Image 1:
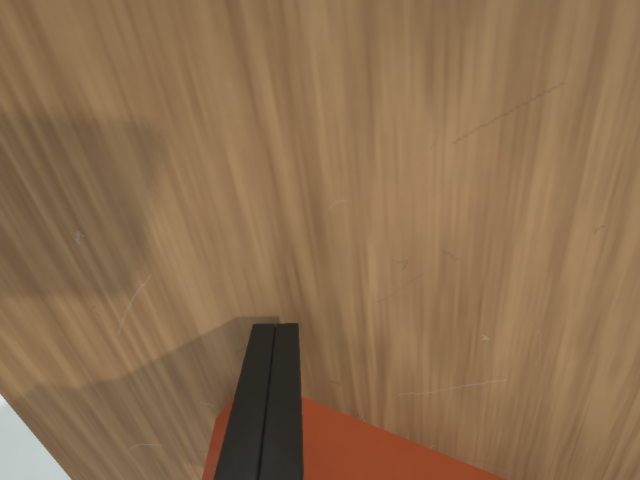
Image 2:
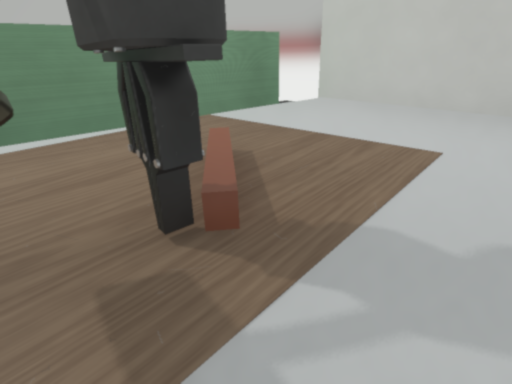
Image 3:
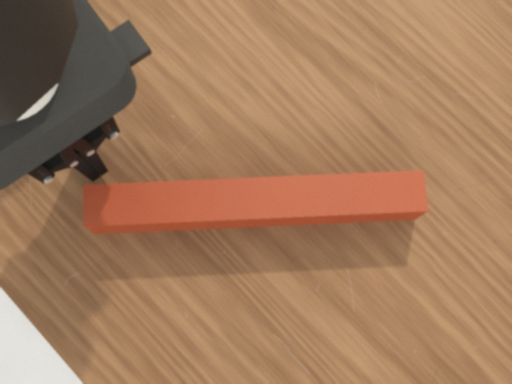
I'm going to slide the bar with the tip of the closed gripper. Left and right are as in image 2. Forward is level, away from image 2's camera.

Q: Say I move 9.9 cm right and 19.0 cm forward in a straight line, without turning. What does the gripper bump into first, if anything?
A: The bar
